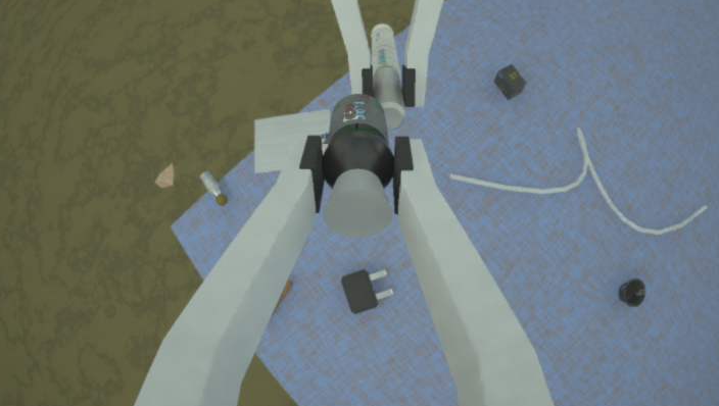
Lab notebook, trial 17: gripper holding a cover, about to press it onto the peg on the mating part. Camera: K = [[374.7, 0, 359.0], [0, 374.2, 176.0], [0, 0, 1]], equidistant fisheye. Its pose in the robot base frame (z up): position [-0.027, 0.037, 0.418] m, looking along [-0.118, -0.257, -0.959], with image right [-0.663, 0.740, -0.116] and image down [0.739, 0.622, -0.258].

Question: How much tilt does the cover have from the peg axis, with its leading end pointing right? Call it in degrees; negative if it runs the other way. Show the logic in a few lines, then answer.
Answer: Leading end at [358, 116]
50 mm back along its center line: [358, 188]
If it were straight, that would be at [353, 184]
The difference has a component of 4.1 px right
At about 2.79 px/mm, that's 4.1 / 2.79 = 1.5 mm
Its back end leans asin(1.5 / 50) = 2° that way, so its leading end points left
So: -2

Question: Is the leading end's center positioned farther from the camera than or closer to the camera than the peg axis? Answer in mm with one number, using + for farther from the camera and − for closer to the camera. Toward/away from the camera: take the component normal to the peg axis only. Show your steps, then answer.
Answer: Leading end at [358, 116], peg at [389, 118]
Gap along the axis ≈ 7.3 mm
Pushed straight on, it lands at [358, 109]
Its miss has a component of 9.2 px closer to the camera
Scale that way ≈ 1.81 px/mm
Offset = 9.2 / 1.81 = 5.1 mm
So: -5.1

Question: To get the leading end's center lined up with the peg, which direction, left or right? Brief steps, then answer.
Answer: Leading end at [358, 116], peg at [389, 118]
Gap along the axis ≈ 7.3 mm
Pushed straight on, it lands at [358, 109]
Its miss has a component of 30.6 px left
Scale that way ≈ 2.06 px/mm
Offset = 30.6 / 2.06 = 14.9 mm
So: Right

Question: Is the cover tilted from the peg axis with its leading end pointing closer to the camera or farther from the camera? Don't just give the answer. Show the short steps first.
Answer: Leading end at [358, 116]
50 mm back along its center line: [358, 188]
If it were straight, that would be at [353, 184]
The difference has a component of 4.4 px farther from the camera
At about 2.16 px/mm, that's 4.4 / 2.16 = 2.0 mm
Its back end leans asin(2.0 / 50) = 2° that way, so its leading end points closer to the camera
So: Closer

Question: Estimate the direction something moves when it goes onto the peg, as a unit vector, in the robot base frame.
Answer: [-0.57, -0.56, -0.60]

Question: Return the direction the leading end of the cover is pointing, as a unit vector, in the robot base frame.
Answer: [-0.57, -0.60, -0.57]

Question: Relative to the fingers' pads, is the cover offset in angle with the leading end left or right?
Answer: Left

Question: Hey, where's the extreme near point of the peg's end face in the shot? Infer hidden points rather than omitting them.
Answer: [389, 107]

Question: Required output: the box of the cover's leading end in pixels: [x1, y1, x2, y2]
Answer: [332, 93, 384, 138]

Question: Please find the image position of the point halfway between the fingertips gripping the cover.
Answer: [358, 158]

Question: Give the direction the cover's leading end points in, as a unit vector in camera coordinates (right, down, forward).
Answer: [0.00, -0.64, 0.77]
